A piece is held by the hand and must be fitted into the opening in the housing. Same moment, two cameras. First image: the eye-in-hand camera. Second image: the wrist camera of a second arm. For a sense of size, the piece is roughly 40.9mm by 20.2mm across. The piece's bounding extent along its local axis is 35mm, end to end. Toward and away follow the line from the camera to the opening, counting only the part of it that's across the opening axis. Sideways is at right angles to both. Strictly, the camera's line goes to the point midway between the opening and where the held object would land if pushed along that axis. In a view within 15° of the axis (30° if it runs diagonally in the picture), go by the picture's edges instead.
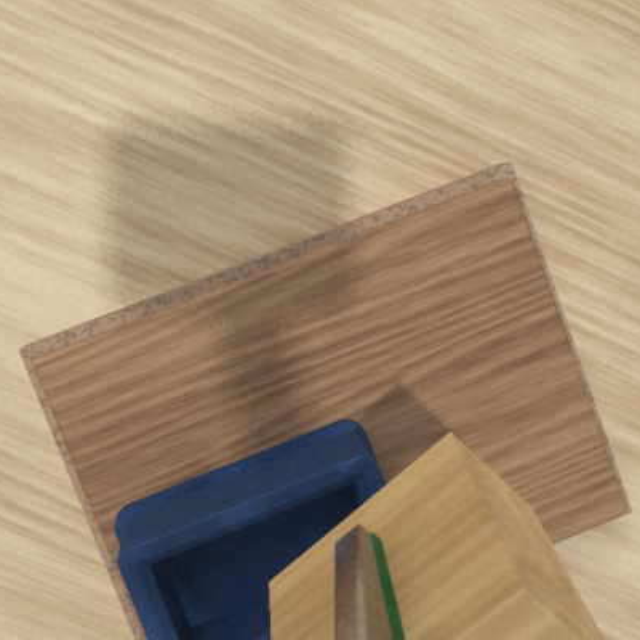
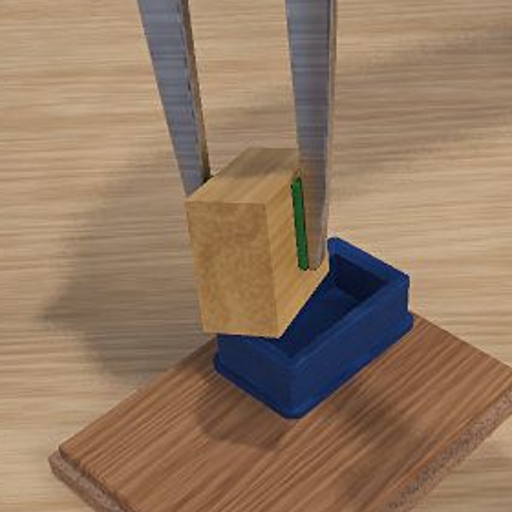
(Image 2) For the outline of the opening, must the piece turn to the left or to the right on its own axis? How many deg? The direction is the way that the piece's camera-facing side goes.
26° left
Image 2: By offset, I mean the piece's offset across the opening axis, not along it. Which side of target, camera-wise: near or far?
Near.
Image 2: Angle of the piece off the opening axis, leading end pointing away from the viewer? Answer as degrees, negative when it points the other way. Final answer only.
-16
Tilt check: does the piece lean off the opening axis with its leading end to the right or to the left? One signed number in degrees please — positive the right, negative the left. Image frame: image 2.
3
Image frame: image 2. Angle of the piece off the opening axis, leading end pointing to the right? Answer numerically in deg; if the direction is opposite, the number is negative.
3
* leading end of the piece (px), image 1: [397, 543]
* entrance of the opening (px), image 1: [273, 578]
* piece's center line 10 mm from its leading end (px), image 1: [409, 587]
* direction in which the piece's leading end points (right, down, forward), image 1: [0.00, -0.32, 0.95]
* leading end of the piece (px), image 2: [269, 300]
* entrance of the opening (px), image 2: [314, 296]
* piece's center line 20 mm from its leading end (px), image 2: [261, 228]
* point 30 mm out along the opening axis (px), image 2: [311, 211]
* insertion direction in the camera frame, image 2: [0.02, 0.71, 0.70]
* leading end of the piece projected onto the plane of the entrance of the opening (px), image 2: [272, 346]
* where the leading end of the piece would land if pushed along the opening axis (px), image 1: [374, 507]
